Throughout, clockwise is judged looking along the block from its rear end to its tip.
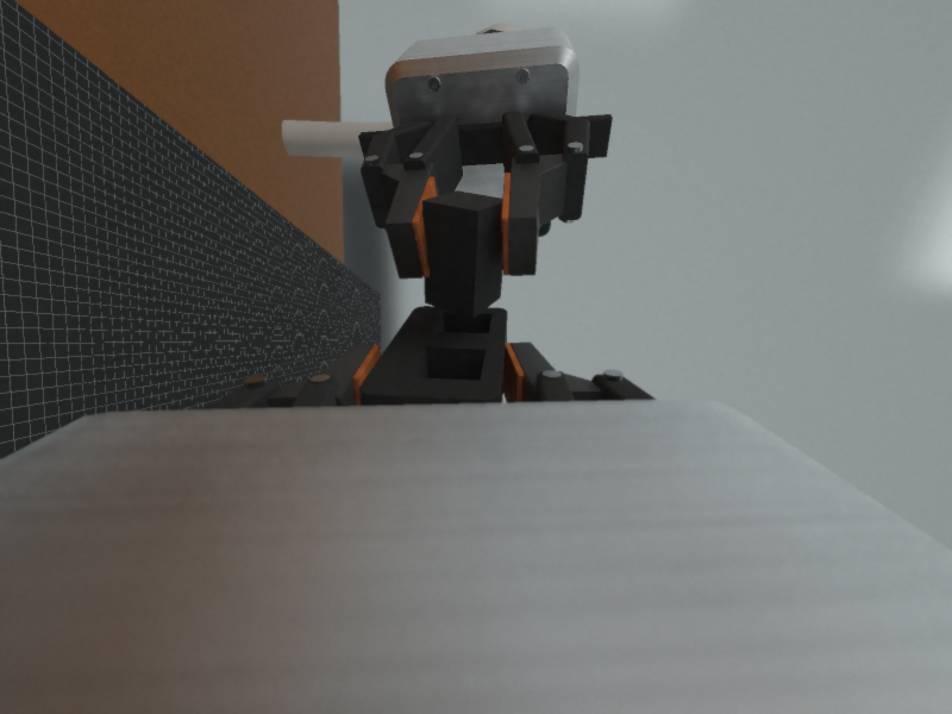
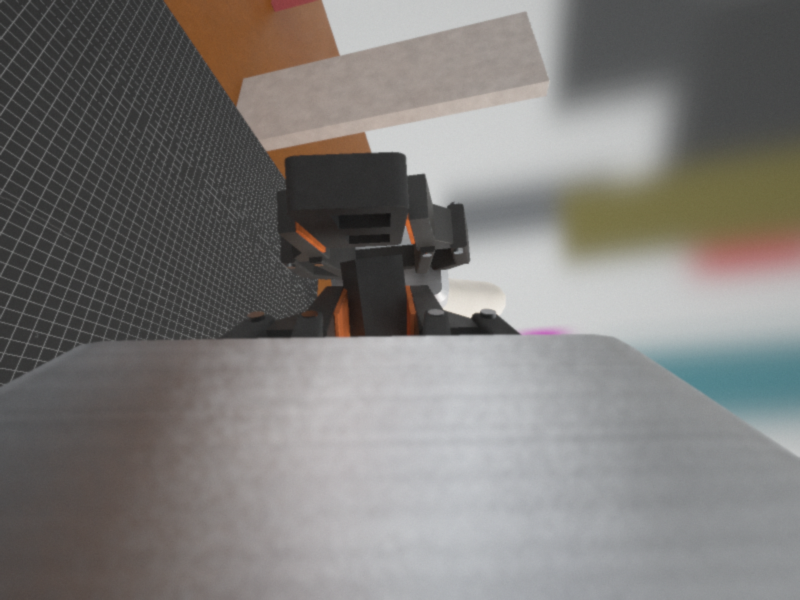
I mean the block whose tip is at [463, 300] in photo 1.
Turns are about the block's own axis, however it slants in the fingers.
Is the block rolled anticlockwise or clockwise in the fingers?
Clockwise

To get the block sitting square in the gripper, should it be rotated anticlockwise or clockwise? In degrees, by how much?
25° anticlockwise
